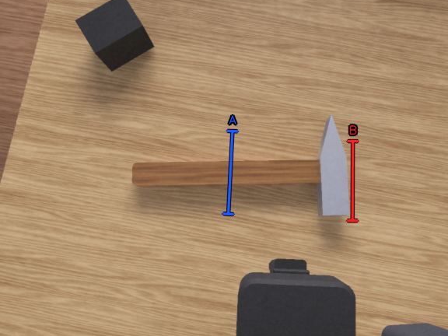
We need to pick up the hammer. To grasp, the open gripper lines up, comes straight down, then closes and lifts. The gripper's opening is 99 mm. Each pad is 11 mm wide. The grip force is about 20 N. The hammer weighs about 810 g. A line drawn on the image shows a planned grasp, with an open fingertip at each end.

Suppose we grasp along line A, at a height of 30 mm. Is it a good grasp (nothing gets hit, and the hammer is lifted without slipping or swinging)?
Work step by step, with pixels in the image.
Open fingertips: (228, 213) and (232, 131)
Way in: clear.
Between the pads: nothing. They close 7 mm short of it.
Answer: No
